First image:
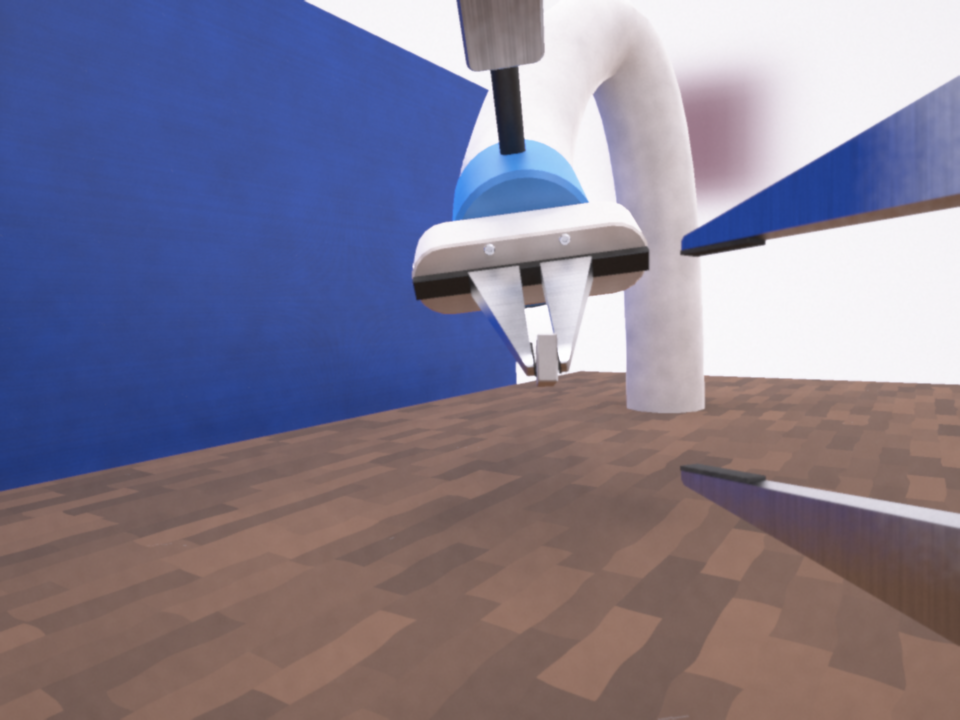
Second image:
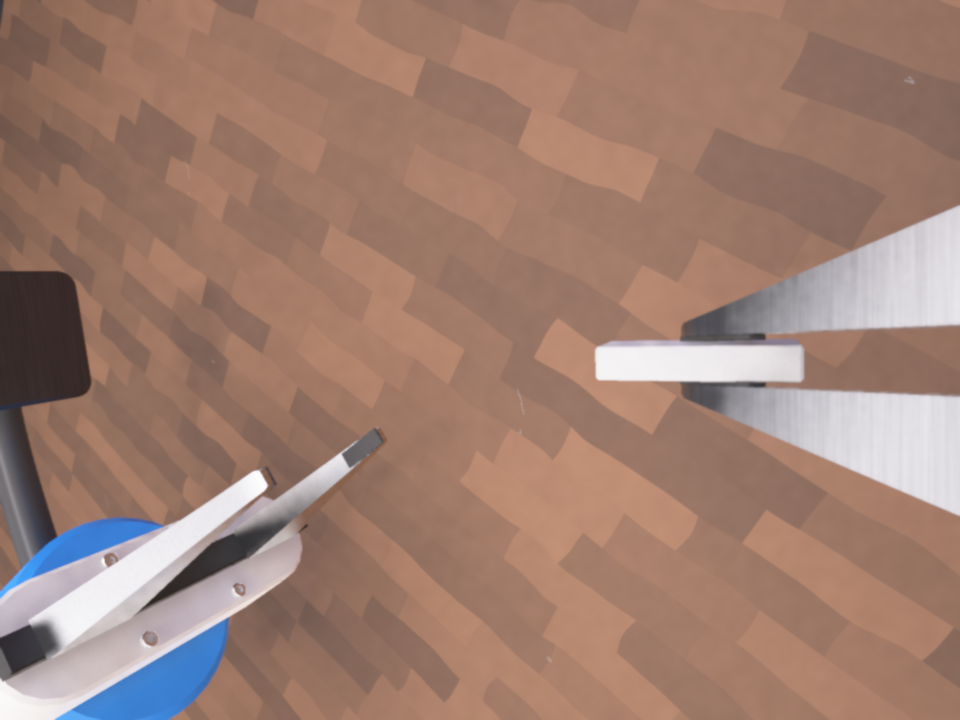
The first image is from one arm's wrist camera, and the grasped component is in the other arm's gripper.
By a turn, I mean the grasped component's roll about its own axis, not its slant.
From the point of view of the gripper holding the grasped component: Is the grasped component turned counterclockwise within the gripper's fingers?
yes

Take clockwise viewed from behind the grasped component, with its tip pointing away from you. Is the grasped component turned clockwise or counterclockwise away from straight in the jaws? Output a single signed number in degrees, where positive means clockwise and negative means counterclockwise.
-6

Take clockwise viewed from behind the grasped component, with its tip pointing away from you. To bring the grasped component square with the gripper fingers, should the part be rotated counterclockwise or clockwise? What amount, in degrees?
clockwise, 6°

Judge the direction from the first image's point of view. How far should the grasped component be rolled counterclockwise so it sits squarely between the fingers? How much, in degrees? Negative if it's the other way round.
6
